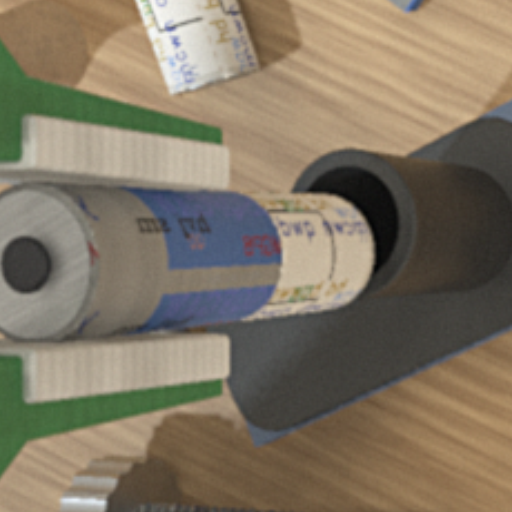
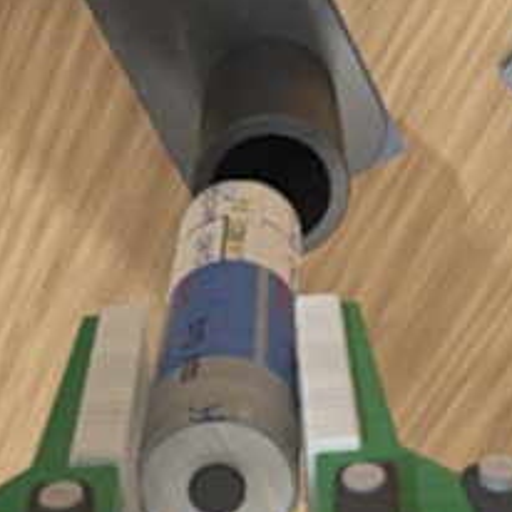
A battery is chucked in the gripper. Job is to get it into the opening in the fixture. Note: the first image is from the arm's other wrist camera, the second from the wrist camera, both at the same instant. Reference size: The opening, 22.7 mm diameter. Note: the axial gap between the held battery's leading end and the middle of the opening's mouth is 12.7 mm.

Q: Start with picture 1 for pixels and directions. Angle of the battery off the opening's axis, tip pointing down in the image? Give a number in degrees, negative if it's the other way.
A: -1.3

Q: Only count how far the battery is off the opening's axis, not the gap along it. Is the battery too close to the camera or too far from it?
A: Too close

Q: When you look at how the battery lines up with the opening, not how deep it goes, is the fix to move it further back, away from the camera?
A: Yes

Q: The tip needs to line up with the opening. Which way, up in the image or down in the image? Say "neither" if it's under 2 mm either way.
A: Up

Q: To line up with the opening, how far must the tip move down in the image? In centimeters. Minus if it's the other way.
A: -0.54

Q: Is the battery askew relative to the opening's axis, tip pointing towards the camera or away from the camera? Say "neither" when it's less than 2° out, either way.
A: neither

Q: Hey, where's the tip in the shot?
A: (323, 252)

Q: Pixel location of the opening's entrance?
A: (347, 223)

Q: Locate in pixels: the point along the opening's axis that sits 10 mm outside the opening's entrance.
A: (319, 222)

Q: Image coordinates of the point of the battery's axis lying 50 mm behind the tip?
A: (137, 260)

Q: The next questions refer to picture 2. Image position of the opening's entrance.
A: (270, 190)

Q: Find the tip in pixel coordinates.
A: (240, 234)

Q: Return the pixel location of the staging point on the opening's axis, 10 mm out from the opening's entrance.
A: (271, 213)

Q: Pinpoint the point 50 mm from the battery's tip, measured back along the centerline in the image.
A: (225, 396)

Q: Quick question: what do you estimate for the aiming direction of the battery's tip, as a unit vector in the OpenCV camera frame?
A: [-0.04, -0.30, 0.95]

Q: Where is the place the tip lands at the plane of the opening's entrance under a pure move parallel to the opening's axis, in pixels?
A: (241, 204)

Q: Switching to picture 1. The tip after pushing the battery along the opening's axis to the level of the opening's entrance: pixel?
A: (359, 252)
